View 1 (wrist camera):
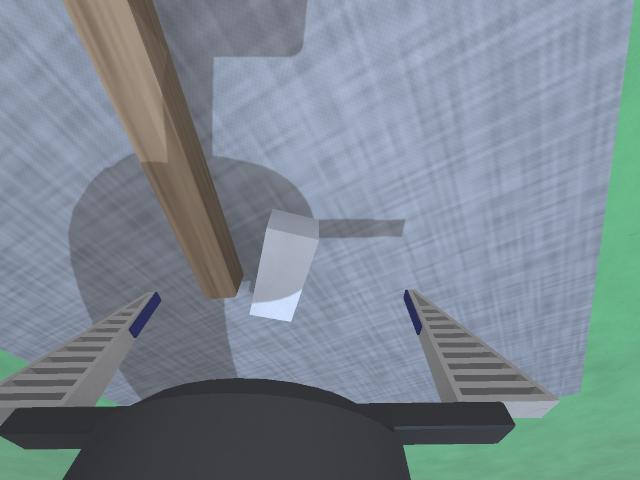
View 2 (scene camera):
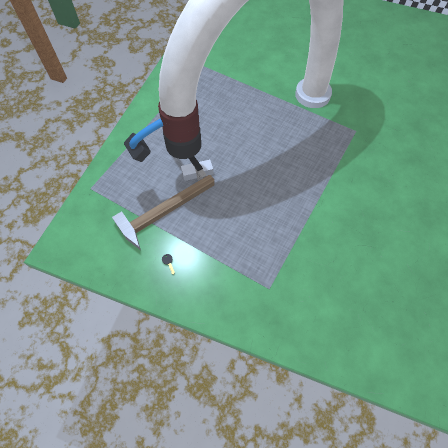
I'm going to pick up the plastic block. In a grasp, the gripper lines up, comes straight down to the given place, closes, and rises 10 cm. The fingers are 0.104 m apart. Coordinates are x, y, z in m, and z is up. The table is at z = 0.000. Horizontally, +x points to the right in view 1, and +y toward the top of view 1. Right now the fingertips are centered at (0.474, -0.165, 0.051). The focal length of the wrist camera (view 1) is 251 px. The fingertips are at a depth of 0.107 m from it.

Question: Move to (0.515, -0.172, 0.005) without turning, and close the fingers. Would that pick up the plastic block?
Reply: No

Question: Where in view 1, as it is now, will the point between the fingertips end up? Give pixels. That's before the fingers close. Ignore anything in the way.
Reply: (361, 244)

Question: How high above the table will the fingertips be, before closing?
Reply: 0.005 m
